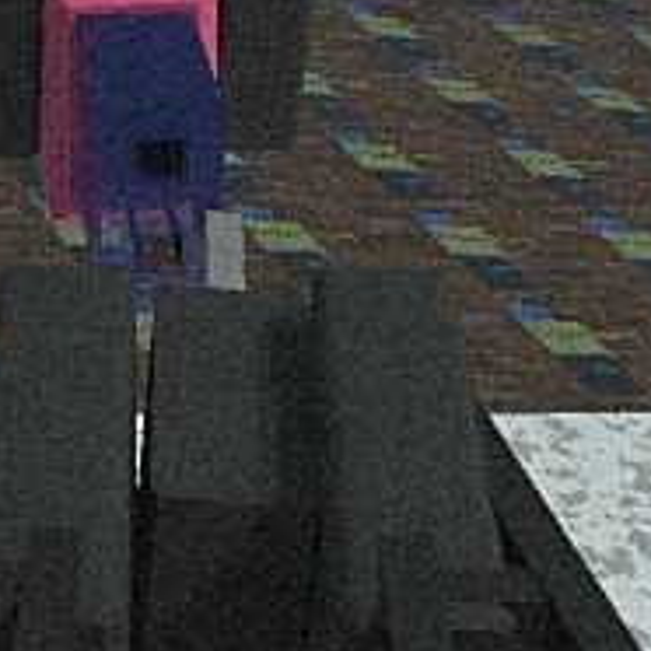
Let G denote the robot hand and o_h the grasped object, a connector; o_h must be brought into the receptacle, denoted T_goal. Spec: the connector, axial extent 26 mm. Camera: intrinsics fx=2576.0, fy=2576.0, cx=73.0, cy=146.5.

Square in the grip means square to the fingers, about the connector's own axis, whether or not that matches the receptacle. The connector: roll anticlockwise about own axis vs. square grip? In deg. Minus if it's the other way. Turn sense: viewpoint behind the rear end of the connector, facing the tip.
-4
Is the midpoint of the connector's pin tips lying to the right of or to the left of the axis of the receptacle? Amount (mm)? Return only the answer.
1.6 mm right
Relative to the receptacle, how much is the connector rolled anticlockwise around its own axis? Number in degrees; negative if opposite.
-4
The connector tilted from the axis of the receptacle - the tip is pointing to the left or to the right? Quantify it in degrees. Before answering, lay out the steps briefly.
Tip at [217, 278]
20 mm back along its center line: [221, 531]
If it were straight, that would be at [291, 530]
The difference has a component of 67.7 px to the left
At about 26.76 px/mm, that's 67.7 / 26.76 = 2.5 mm
Its rear end leans asin(2.5 / 20) = 7° that way, so its tip points to the right
Answer: 7° right
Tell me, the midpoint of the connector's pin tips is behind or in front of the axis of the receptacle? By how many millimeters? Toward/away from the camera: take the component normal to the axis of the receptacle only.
1.8 mm in front
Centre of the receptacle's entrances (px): [161, 210]
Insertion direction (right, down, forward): [-0.09, -0.42, 0.90]
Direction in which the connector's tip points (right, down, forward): [0.04, -0.43, 0.90]
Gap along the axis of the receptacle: 11.1 mm
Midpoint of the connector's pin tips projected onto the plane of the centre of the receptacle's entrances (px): [185, 170]
